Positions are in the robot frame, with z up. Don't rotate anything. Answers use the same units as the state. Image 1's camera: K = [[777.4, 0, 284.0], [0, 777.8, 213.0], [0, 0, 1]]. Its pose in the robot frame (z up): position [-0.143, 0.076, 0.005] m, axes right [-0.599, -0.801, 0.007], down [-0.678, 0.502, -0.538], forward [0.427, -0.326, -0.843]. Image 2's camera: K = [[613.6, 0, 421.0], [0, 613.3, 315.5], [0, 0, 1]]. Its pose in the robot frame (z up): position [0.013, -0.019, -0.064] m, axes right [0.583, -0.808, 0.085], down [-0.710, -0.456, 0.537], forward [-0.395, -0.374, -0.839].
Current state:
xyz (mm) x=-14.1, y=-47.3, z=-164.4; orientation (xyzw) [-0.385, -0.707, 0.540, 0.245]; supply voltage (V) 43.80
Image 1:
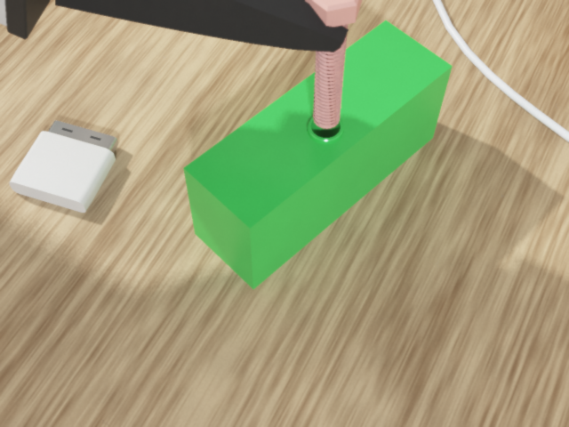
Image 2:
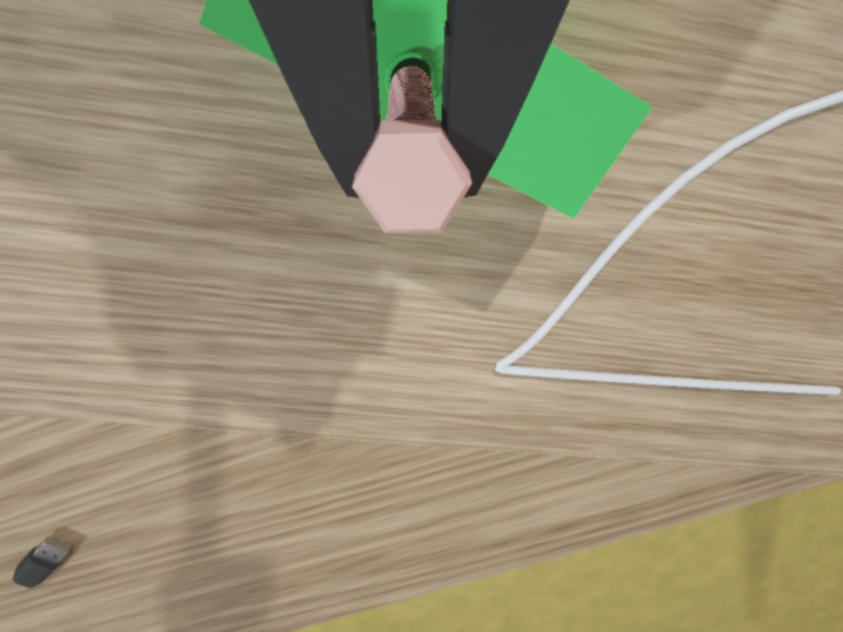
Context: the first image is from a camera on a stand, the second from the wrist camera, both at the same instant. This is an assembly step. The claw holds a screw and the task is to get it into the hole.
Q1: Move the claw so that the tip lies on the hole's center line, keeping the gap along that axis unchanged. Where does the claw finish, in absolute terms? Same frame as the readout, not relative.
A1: x=-13.5, y=-47.8, z=-164.4
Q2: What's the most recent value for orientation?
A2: [-0.385, -0.707, 0.540, 0.245]
